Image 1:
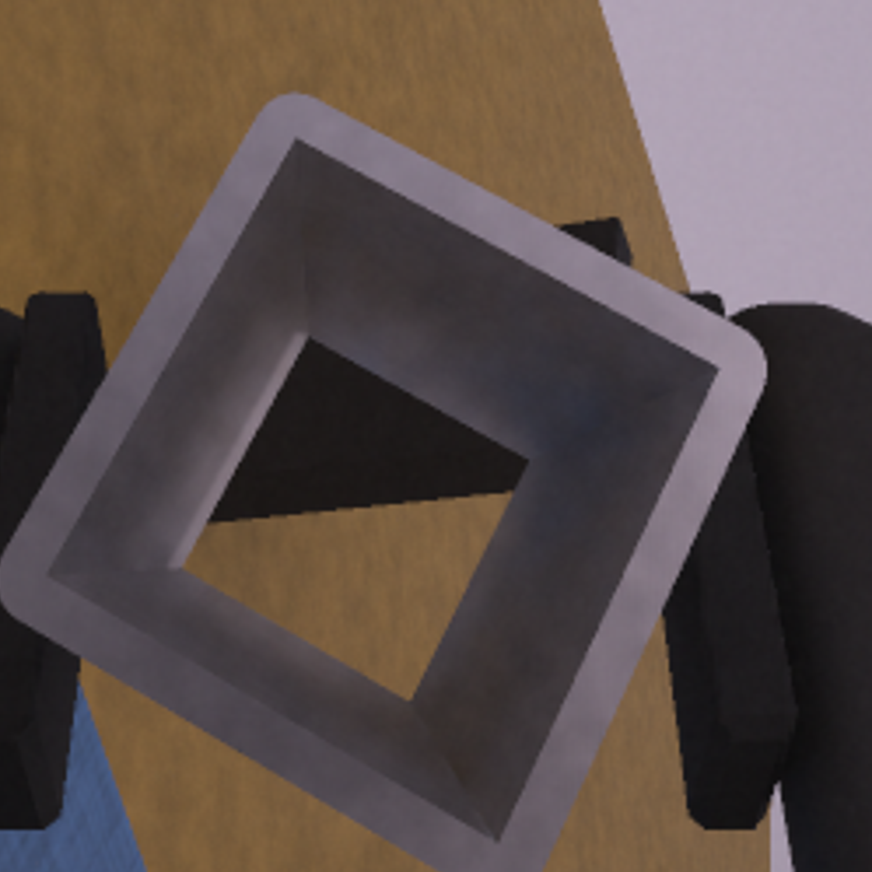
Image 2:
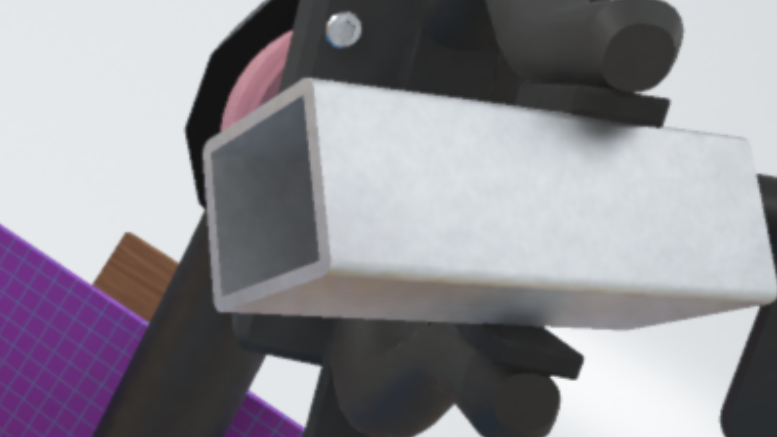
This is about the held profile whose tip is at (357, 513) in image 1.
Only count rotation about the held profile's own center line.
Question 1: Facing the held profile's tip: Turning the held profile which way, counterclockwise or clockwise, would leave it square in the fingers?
clockwise
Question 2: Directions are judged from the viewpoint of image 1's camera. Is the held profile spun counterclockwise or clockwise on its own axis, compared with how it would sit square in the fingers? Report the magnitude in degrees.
clockwise, 29°
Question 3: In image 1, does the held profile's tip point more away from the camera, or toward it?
away
